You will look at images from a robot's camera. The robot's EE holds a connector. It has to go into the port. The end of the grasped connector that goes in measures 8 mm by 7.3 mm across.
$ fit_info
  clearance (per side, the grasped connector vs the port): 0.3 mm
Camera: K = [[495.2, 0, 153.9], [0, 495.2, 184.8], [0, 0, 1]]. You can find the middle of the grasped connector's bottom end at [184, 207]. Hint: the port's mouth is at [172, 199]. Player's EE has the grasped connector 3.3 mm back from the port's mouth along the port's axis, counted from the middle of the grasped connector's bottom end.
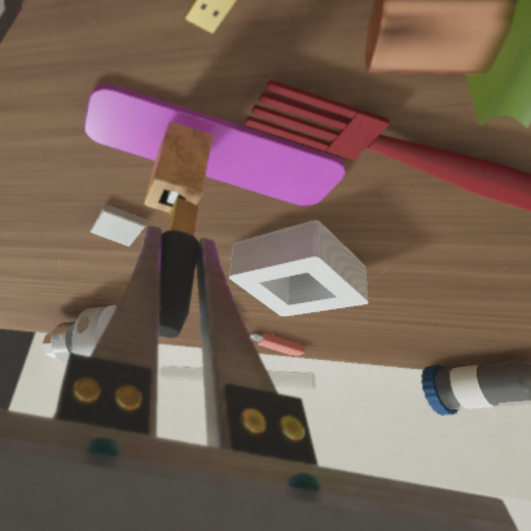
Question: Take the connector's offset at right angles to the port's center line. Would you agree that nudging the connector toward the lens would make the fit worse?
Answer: Yes
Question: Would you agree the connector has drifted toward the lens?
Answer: Yes
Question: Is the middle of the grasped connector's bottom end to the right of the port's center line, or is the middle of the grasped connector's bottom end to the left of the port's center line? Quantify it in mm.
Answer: Right, 4 mm
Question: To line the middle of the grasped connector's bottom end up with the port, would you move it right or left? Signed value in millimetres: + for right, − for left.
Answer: -4
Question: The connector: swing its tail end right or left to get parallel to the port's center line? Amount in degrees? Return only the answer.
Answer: Left, 1°
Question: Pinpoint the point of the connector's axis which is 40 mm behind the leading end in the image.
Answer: [163, 329]
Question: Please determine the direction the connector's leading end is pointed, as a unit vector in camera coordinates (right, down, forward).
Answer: [0.18, -0.79, 0.59]
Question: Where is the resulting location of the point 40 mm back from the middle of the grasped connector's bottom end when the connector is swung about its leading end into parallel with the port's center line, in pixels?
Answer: [160, 329]
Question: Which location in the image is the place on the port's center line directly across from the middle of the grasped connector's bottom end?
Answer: [170, 208]
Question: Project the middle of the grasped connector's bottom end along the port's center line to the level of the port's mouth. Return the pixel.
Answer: [186, 198]
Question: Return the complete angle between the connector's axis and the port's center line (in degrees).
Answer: 1°
